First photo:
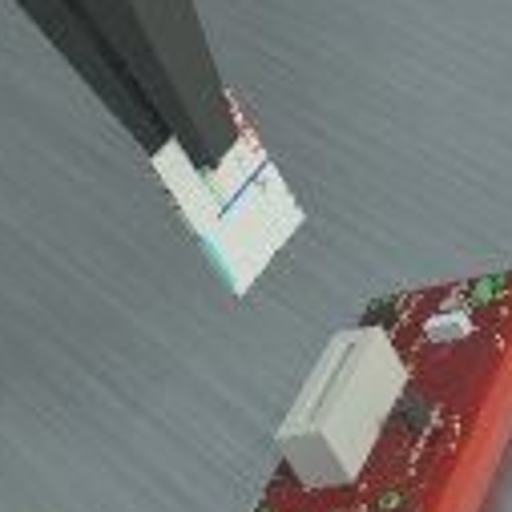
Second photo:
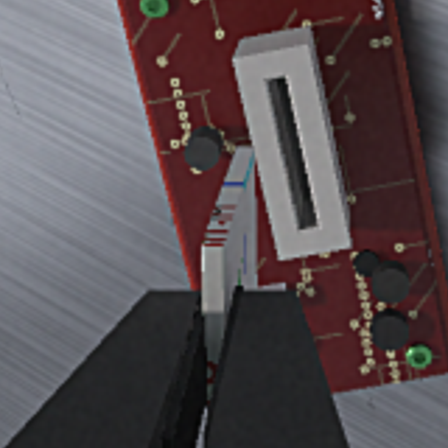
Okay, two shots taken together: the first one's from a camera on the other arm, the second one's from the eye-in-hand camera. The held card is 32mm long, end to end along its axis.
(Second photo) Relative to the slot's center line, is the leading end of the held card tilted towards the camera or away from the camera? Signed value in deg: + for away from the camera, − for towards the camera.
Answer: 2.2
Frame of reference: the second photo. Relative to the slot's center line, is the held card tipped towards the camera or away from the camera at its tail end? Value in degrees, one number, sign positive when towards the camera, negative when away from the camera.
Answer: 2.2
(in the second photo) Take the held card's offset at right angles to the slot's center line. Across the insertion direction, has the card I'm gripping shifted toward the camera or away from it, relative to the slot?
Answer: It has shifted away from the camera.
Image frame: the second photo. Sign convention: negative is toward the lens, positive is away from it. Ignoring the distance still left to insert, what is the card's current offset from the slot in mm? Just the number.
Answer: 0.9
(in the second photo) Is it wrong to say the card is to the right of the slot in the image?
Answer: Yes
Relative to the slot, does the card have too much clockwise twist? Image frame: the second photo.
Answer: Yes.
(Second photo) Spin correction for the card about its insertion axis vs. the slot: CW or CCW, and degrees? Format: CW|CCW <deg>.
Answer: CCW 11.3
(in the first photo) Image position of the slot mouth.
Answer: (328, 380)
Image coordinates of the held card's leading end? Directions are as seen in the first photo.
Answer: (270, 257)
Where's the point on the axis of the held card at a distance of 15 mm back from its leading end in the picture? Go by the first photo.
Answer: (231, 196)
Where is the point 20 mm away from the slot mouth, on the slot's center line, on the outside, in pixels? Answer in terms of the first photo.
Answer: (281, 303)
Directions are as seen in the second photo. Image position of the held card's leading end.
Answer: (247, 239)
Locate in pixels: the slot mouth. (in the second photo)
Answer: (293, 155)
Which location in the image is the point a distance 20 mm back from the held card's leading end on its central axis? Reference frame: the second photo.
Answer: (230, 309)
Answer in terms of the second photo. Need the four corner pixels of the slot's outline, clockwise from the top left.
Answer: (266, 80), (285, 77), (318, 227), (300, 230)
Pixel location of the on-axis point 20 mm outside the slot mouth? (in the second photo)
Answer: (287, 204)
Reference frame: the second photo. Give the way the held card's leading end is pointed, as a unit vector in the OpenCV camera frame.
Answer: [0.01, -0.22, 0.98]
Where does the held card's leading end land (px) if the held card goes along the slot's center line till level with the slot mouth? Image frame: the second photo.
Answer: (264, 156)
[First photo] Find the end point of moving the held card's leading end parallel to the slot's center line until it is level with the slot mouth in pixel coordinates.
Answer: (344, 379)
